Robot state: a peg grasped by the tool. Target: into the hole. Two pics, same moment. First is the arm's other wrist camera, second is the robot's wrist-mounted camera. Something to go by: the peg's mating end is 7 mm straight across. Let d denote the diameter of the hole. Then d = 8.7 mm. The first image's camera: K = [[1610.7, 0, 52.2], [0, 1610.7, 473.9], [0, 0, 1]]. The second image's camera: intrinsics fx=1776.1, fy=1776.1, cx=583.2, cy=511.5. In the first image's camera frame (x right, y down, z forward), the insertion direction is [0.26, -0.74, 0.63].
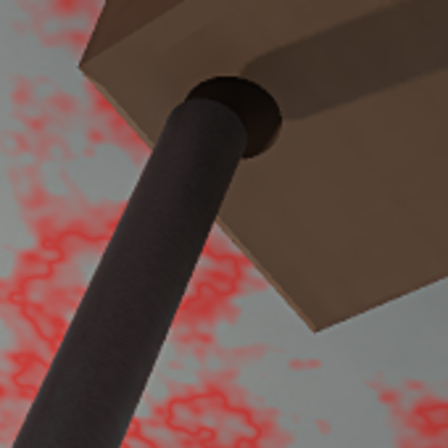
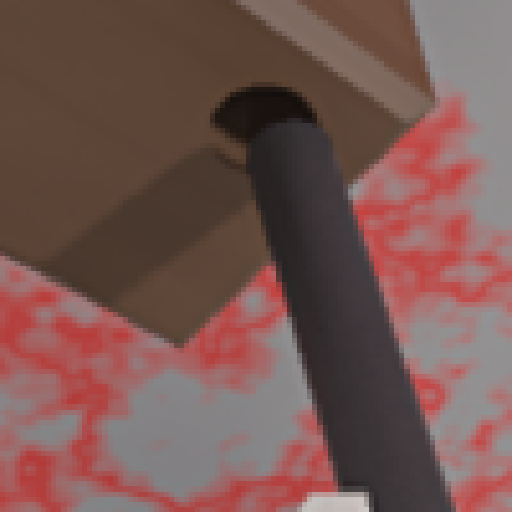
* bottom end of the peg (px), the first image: (206, 133)
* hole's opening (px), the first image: (231, 118)
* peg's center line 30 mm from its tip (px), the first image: (97, 377)
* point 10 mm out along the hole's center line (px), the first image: (209, 191)
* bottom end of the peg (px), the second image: (290, 158)
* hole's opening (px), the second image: (264, 130)
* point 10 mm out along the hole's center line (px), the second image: (278, 211)
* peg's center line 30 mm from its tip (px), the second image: (373, 426)
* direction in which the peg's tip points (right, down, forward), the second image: [-0.29, -0.73, 0.62]
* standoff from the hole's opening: 3 mm
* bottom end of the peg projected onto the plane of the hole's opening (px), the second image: (285, 133)
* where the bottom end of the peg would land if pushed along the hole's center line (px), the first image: (213, 110)
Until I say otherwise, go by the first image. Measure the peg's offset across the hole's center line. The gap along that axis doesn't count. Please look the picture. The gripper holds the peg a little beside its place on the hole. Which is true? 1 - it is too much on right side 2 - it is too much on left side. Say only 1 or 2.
2
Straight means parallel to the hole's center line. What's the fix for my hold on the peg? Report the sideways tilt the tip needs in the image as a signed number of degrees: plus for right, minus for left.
-4°
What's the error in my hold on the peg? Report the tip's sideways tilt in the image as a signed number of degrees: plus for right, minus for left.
4°
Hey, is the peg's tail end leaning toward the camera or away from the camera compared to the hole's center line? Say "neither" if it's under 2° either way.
neither
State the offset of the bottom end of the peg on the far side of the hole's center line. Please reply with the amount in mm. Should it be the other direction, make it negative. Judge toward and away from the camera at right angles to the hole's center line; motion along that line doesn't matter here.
0
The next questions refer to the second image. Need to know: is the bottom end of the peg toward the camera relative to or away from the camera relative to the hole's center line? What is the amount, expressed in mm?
away, 1 mm
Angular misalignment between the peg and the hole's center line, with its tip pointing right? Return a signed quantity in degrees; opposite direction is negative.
-4
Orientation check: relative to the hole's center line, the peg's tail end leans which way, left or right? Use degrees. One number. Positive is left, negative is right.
-4
